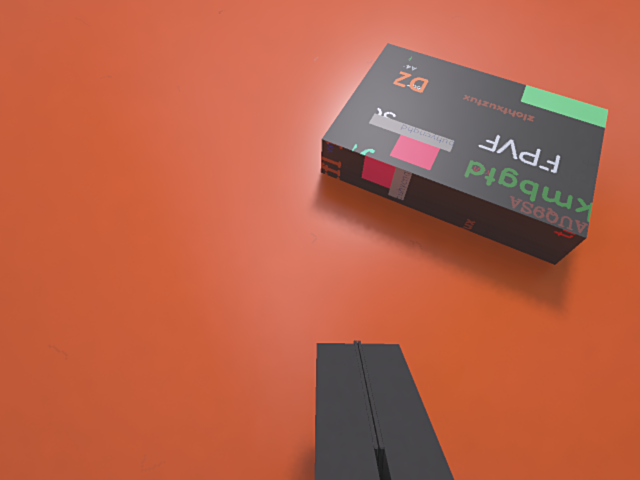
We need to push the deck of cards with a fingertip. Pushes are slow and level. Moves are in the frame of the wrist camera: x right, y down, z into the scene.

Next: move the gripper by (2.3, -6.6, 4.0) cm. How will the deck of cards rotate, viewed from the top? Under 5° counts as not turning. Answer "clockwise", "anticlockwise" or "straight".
clockwise
